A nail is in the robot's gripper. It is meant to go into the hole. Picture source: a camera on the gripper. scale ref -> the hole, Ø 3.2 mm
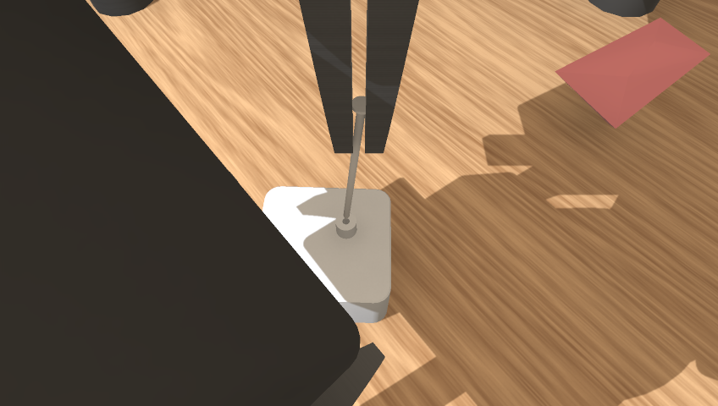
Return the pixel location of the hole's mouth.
[346, 221]
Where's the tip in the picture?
[345, 219]
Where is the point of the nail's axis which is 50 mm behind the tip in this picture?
[354, 154]
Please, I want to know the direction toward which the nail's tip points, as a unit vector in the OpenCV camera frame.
[-0.09, 0.46, 0.88]
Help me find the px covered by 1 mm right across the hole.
2.3
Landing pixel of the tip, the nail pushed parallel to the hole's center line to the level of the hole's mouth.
[345, 221]
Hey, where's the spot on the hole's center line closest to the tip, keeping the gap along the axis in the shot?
[345, 219]
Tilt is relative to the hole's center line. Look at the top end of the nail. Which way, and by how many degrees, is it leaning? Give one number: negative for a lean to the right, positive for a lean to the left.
-5°
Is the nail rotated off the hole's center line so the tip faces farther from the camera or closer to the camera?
Farther
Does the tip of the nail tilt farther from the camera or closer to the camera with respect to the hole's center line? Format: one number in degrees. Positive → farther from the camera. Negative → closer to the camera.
5
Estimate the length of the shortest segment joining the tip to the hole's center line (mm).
0 mm
